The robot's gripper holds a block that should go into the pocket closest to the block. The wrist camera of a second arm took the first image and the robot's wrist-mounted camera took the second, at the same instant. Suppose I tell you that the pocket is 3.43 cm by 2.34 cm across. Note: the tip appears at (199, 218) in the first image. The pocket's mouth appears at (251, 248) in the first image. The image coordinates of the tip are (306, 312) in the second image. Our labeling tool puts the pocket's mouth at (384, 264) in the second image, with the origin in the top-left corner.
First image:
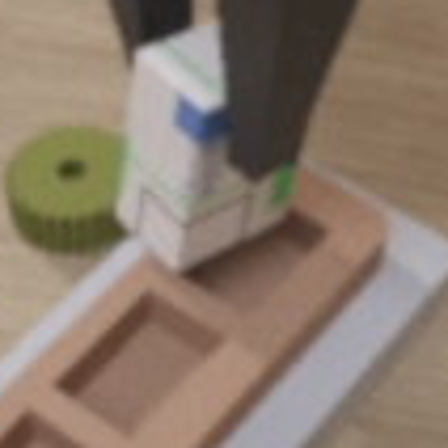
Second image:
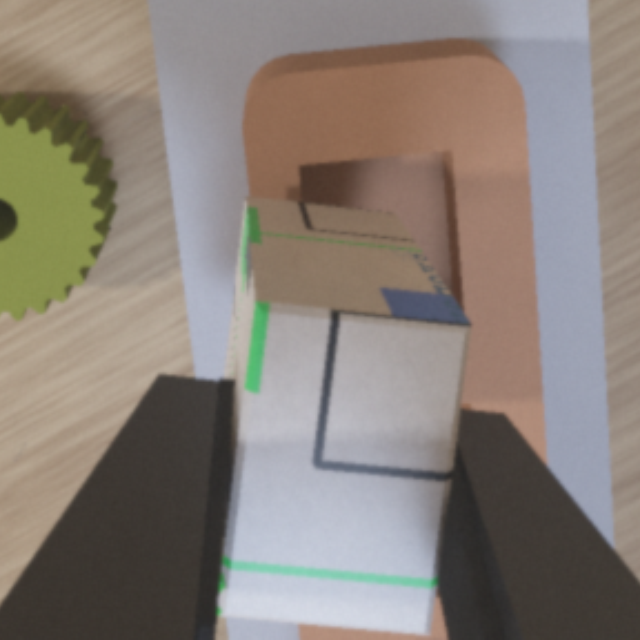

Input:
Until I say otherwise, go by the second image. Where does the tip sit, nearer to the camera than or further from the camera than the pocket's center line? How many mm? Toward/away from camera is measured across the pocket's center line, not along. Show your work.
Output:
The second image: tip at (306, 312), pocket at (384, 264)
The first image: tip at (199, 218), pocket at (251, 248)
Let g be the gap along the axis, d the offset away from the second image's camera, and s the offset to the right in the second image
s ≈ -12.8 mm
In the second image it looks 4.4 mm out along the axis: 0.4 g + 0.91 d + 0.09 s = 4.4
In the first image it looks 6.3 mm out along the axis: 0.64 g - 0.65 d - 0.4 s = 6.3
Solving: g = 5.6 mm, d = 3.7 mm
Answer: further, 3.7 mm

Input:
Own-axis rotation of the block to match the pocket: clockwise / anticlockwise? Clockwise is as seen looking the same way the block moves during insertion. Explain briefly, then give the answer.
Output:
Across its tip, its midline runs from (237, 305) to (374, 319)
Matched to the pocket, that would run from (237, 320) to (375, 304)
So it's rolled about 13° clockwise
Answer: anticlockwise

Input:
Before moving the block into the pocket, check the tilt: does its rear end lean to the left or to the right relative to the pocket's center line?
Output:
right

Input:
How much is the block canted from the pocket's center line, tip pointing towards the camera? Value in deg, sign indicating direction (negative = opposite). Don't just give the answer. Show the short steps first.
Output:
If it were straight, the block would be seen about 25° from end-on
It's seen about 19° from end-on
Its rear end leans 25 - 19 = 6° nearer to the camera, so its tip points further from the camera
Answer: -6
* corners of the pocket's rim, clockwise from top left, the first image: (168, 268), (255, 186), (332, 230), (248, 317)
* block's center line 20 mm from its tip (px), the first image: (212, 158)
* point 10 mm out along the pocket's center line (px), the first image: (253, 221)
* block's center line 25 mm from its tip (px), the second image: (321, 376)
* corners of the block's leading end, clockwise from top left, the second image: (250, 200), (388, 216), (361, 421), (225, 407)
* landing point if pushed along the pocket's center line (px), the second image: (305, 296)
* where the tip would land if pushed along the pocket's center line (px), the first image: (199, 234)

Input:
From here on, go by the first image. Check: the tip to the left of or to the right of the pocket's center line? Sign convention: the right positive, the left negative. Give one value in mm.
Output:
-12.7

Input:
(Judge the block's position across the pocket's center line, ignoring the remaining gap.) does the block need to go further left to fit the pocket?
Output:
no

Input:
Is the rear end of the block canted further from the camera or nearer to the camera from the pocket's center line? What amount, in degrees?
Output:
further, 3 degrees
